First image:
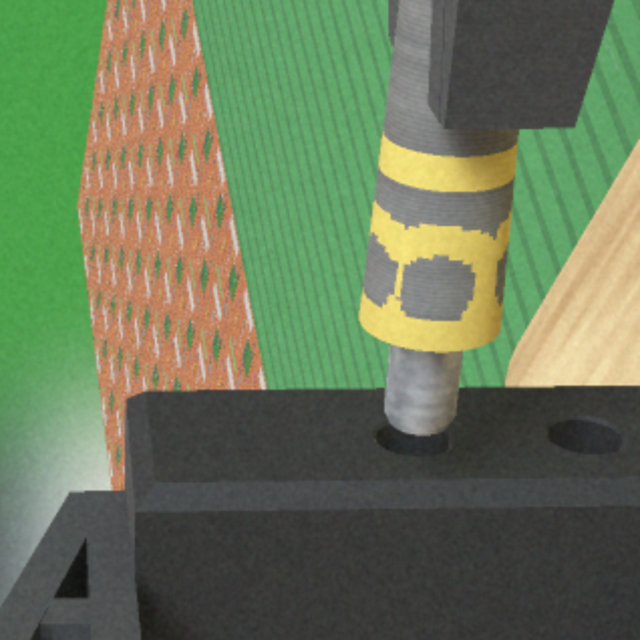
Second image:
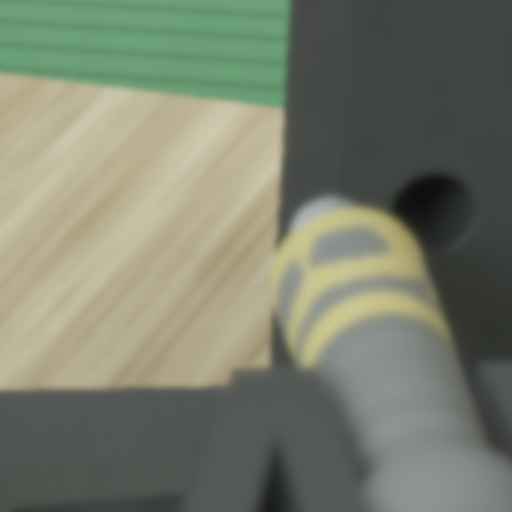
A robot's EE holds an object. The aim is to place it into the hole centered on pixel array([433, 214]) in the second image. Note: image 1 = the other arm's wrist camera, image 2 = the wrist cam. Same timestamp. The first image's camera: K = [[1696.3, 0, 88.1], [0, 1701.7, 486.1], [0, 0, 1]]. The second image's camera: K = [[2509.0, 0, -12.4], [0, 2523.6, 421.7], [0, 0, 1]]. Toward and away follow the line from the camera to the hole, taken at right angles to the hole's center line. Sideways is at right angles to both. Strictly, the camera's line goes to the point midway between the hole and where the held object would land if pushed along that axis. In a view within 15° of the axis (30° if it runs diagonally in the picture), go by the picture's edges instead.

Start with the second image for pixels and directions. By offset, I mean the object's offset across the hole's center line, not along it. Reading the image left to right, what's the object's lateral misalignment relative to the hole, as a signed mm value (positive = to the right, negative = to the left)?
-6.8 mm

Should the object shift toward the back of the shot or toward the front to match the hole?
Toward the back

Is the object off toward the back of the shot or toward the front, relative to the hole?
Toward the front
